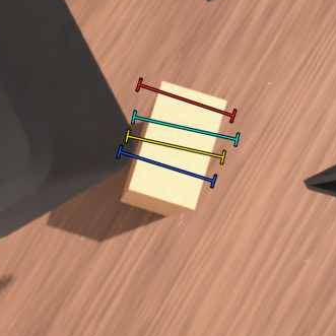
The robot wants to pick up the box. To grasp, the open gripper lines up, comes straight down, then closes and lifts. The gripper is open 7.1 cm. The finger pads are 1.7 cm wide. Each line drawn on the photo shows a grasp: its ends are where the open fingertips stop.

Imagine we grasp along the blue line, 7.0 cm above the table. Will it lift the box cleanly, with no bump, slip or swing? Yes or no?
Yes
